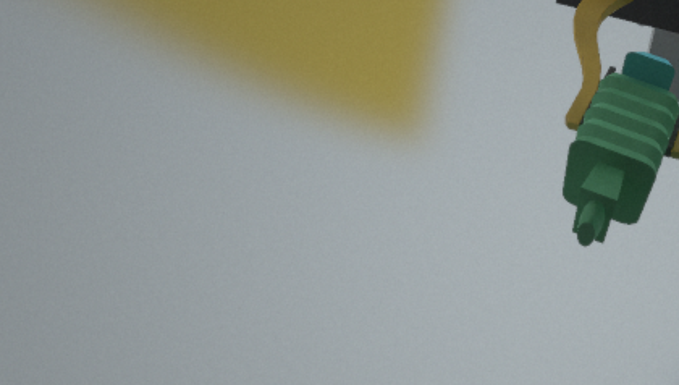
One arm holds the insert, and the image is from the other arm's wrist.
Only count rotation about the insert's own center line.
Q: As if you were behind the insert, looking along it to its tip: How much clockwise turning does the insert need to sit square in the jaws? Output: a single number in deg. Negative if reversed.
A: 6

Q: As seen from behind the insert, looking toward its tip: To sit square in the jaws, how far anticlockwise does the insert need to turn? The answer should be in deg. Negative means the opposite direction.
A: -6
